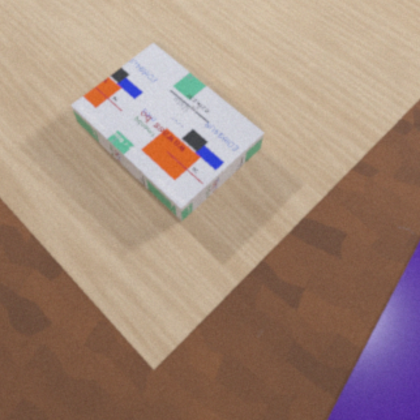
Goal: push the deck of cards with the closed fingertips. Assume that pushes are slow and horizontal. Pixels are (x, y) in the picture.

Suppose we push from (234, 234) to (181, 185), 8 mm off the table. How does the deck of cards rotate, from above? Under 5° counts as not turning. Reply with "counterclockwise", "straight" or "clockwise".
clockwise
